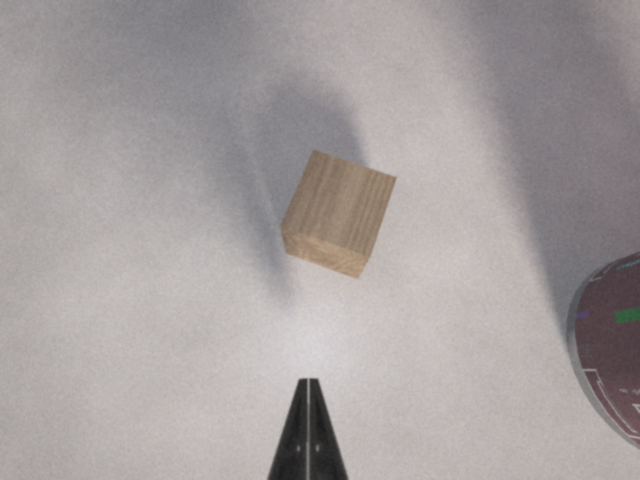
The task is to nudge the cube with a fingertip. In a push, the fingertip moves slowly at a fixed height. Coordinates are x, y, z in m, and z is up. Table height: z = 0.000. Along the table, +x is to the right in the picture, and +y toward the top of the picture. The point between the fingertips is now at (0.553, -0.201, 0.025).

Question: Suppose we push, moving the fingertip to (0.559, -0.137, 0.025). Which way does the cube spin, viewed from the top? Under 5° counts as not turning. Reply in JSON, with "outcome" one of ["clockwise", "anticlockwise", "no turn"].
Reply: {"outcome": "clockwise"}

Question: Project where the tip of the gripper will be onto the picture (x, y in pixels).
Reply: (326, 193)

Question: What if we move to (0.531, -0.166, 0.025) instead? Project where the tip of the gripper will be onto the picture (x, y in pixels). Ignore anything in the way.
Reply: (239, 276)

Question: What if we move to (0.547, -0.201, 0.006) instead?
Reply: (289, 392)

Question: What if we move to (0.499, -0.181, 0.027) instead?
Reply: (123, 321)
